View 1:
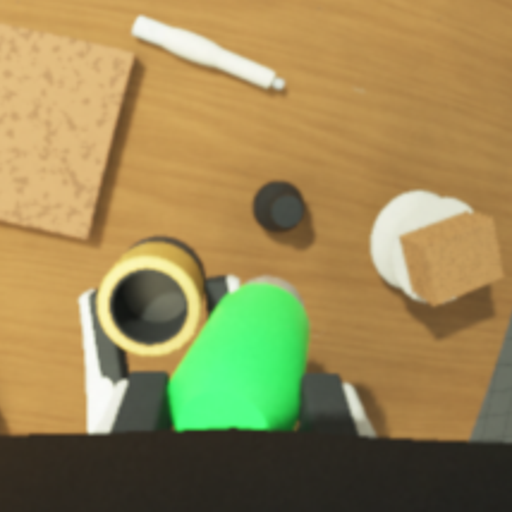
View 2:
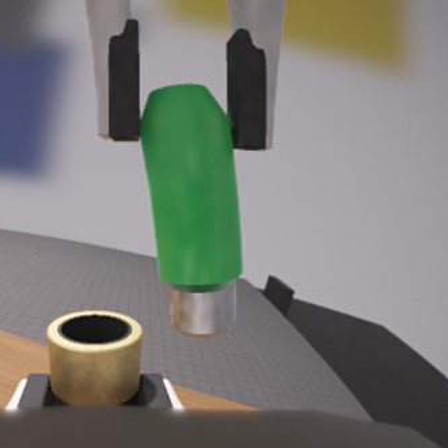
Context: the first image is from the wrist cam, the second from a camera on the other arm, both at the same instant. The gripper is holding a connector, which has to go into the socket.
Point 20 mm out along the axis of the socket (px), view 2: [94, 244]
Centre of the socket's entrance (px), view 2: [94, 328]
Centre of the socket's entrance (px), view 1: [148, 307]
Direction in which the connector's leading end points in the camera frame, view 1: [0.17, -0.30, 0.94]
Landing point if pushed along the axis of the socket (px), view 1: [268, 307]
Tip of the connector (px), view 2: [204, 328]
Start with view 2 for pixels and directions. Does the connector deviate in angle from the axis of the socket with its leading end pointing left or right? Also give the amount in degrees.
Right, 9°
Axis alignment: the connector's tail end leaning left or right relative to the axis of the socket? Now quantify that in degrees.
Left, 9°
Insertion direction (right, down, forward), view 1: [0.01, -0.30, 0.95]
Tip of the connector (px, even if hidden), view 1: [269, 309]
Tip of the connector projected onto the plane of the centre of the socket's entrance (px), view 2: [203, 332]
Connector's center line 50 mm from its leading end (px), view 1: [227, 419]
